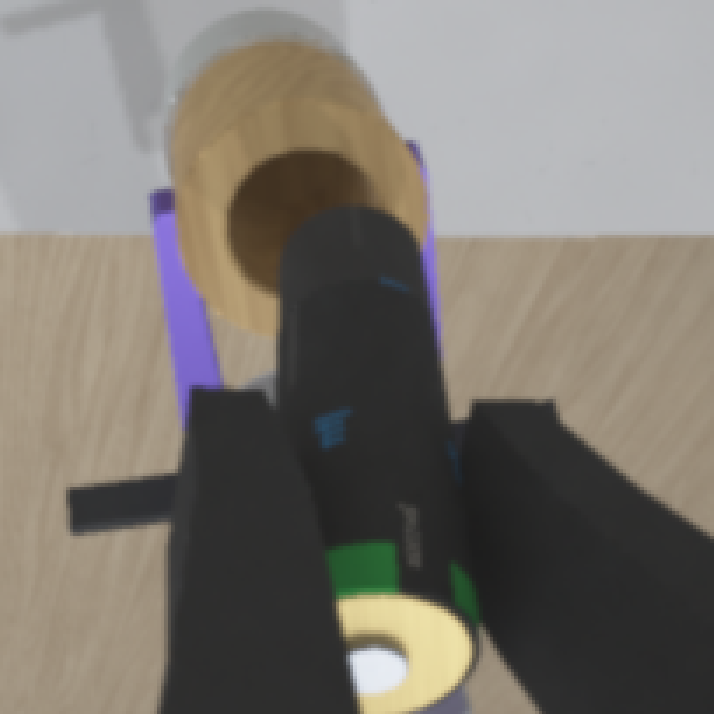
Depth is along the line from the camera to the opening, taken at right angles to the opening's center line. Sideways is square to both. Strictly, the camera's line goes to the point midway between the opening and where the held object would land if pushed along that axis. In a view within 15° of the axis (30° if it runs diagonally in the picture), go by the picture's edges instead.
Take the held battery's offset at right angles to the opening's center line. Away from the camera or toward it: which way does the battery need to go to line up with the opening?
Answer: toward

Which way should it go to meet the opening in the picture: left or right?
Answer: Left

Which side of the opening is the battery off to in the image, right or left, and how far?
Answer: Right, 4 mm

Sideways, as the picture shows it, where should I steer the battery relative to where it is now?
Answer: Further left

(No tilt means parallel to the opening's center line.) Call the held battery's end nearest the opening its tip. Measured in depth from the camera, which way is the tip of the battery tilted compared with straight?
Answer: Toward the camera

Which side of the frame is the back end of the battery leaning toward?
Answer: Left
